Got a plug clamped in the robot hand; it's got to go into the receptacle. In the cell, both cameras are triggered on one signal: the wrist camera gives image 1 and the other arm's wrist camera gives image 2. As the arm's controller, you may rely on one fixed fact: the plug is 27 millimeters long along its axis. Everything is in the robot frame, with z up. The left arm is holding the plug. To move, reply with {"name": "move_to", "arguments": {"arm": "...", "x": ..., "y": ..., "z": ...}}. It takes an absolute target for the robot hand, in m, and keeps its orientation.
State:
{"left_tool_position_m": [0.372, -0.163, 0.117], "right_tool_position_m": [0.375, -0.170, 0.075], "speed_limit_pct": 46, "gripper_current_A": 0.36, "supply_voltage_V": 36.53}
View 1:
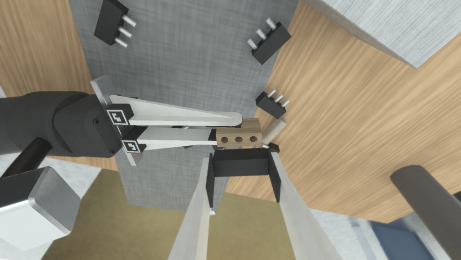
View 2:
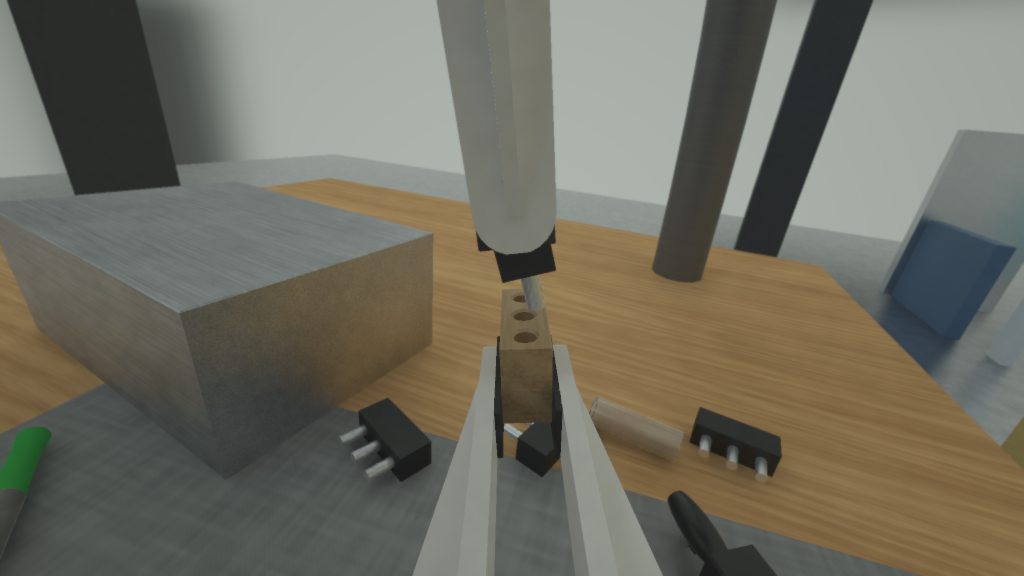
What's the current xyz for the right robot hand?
[0.375, -0.170, 0.075]

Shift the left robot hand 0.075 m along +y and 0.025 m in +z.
{"name": "move_to", "arguments": {"arm": "left", "x": 0.372, "y": -0.088, "z": 0.142}}
